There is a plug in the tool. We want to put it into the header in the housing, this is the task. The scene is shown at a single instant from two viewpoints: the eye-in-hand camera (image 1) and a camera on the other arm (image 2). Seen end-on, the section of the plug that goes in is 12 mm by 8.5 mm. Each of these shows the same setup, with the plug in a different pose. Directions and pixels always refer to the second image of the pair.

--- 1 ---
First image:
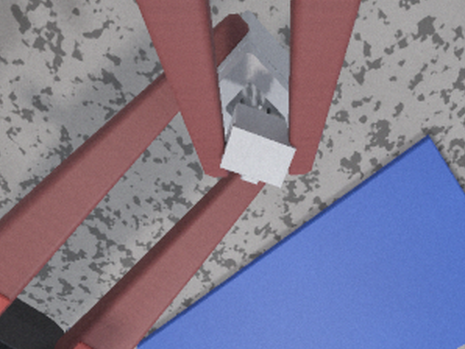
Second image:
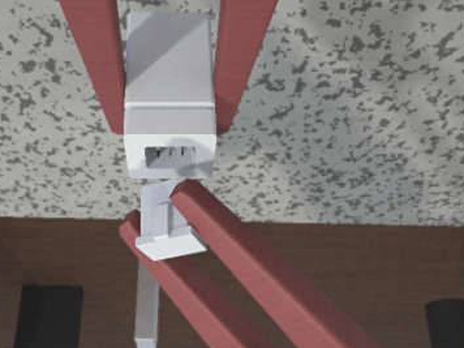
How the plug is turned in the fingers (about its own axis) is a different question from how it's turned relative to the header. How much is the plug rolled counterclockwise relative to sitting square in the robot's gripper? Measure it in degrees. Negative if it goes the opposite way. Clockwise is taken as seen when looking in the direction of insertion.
-21.7

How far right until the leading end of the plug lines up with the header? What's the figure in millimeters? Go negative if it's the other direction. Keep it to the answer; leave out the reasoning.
0.0

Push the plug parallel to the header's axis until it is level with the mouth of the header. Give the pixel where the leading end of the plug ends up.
(170, 157)

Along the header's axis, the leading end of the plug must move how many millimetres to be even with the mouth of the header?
9.0 mm

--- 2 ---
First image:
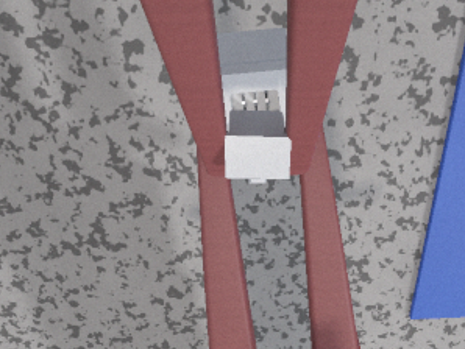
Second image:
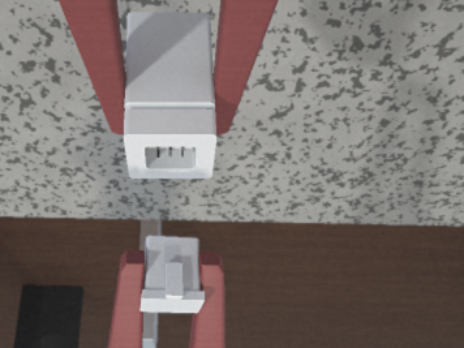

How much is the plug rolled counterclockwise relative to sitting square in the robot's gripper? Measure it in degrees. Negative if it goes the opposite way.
-3.2

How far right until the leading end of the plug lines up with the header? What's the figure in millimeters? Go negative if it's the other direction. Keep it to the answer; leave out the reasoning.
0.1

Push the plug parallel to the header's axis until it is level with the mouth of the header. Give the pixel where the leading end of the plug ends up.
(170, 166)

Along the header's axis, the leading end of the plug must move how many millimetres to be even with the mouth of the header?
21.7 mm

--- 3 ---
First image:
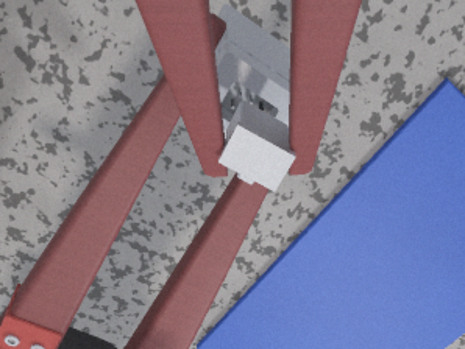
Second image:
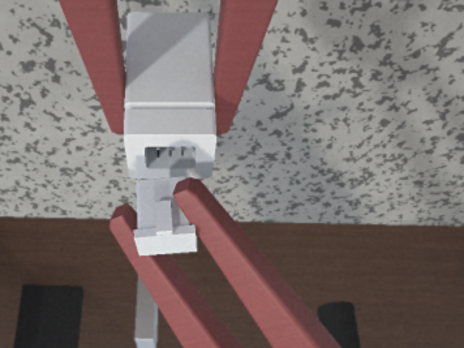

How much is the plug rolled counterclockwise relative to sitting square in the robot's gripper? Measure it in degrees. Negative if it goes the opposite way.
-30.6

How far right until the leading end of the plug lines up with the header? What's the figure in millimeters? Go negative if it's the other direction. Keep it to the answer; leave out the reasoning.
1.8

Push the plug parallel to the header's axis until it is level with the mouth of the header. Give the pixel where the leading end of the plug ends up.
(162, 159)

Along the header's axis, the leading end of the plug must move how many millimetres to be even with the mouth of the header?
8.1 mm

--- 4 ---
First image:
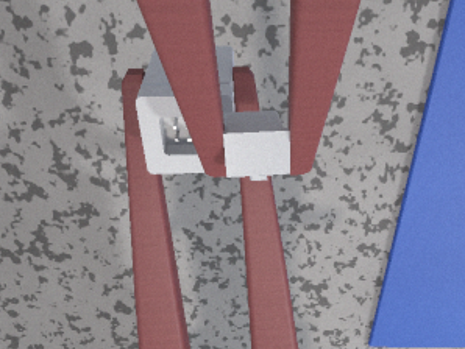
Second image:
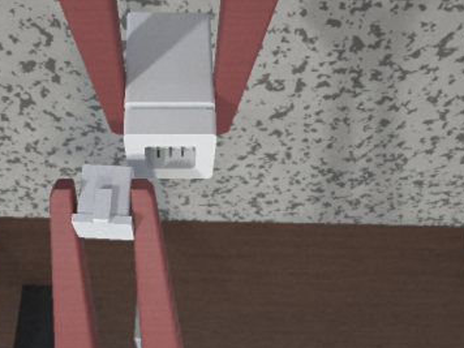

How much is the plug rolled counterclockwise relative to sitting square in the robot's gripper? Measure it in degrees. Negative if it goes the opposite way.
0.1

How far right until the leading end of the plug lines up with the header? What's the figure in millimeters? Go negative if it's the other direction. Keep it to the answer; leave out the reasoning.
14.6

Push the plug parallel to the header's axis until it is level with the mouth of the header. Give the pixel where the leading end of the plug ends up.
(110, 163)

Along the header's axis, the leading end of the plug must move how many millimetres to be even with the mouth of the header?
3.0 mm

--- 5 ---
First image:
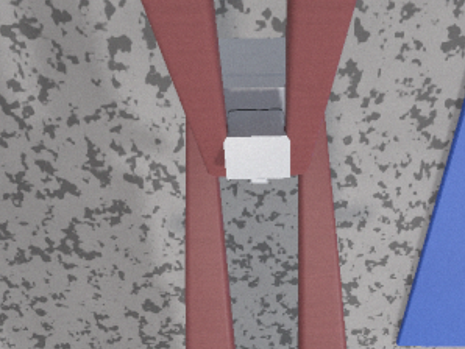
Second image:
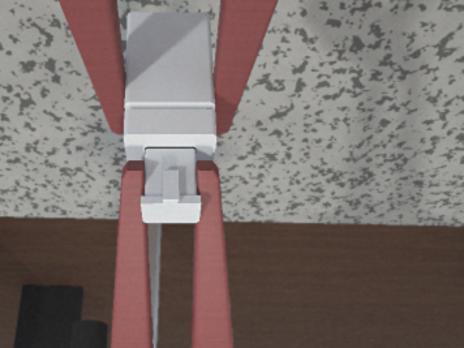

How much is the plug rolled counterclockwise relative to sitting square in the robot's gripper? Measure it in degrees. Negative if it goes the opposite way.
0.0

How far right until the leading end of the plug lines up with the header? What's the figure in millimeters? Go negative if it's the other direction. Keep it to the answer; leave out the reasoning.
0.0

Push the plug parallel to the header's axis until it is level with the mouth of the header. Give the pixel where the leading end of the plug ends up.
(170, 157)

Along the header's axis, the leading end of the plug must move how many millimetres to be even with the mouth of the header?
0.1 mm

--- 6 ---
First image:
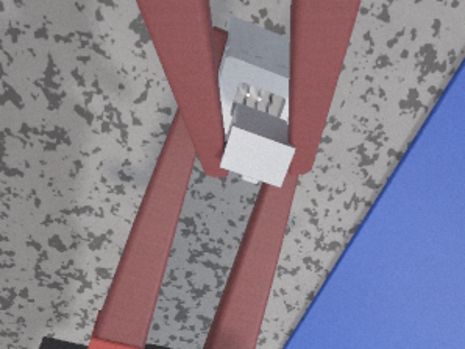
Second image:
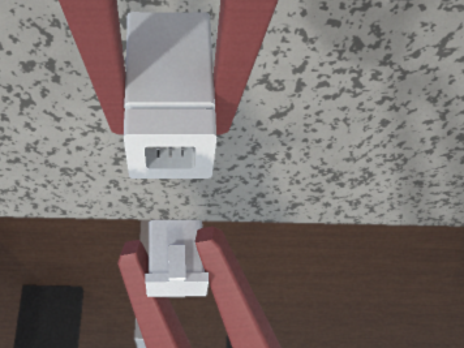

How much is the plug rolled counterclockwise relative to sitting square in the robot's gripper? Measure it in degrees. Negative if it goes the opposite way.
-21.3

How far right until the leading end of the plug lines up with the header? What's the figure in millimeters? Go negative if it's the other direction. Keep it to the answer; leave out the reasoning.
-1.0

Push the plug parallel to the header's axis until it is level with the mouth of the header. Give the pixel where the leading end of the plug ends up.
(174, 161)

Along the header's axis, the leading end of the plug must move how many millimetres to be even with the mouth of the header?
18.5 mm
